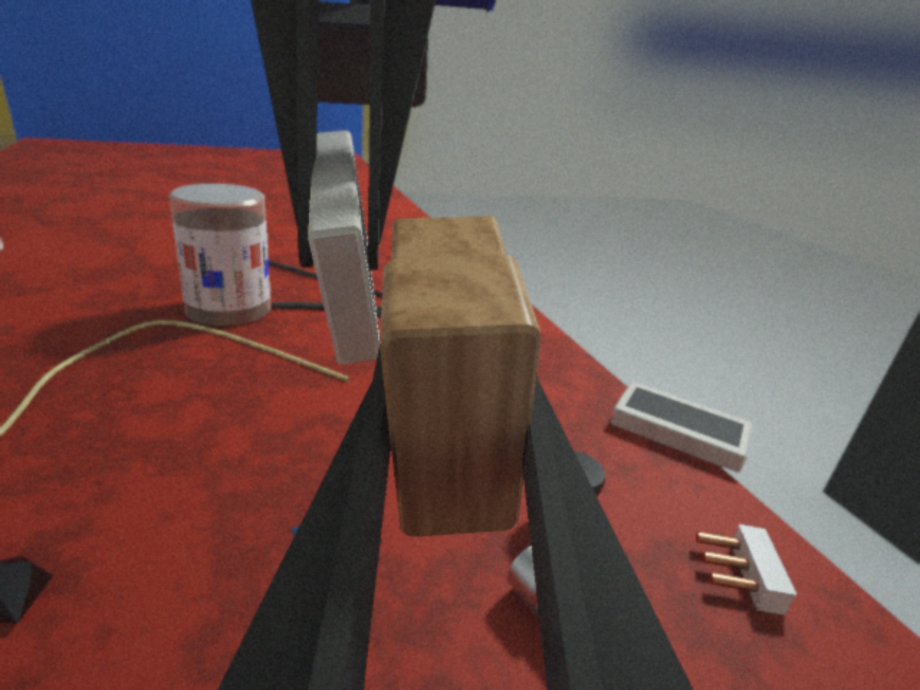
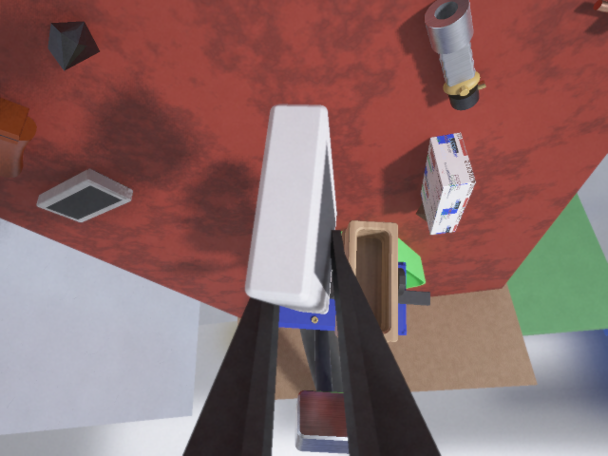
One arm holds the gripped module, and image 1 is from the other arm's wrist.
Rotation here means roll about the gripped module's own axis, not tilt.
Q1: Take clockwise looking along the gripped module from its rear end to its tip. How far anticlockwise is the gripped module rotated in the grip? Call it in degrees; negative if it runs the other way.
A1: -7
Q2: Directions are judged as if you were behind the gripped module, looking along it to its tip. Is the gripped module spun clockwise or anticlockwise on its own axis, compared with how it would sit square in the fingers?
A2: Clockwise
